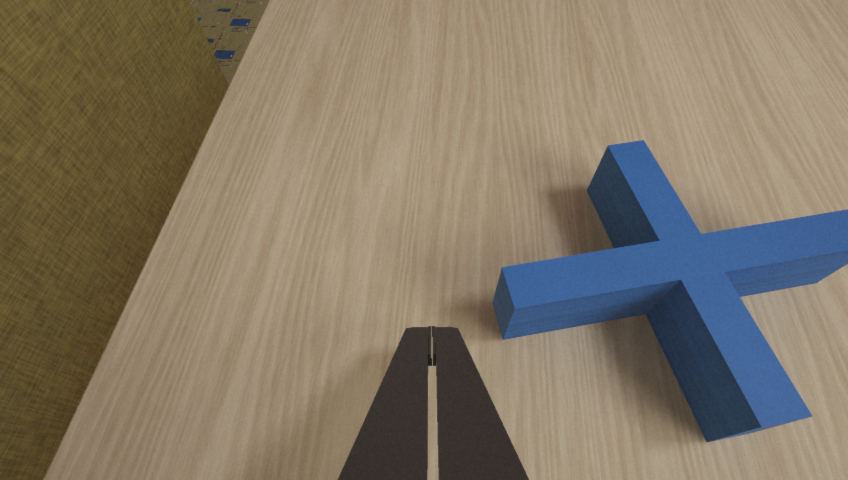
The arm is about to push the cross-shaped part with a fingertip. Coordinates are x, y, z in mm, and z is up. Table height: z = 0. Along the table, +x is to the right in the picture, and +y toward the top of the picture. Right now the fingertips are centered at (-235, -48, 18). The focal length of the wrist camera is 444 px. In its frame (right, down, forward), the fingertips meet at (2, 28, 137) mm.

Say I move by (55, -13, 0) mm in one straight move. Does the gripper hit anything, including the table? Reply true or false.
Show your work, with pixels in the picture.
Path of the gripper's tip: (431, 331) to (622, 373)
Height above the table: 18 mm to 18 mm
Nothing is in the way.
Answer: false
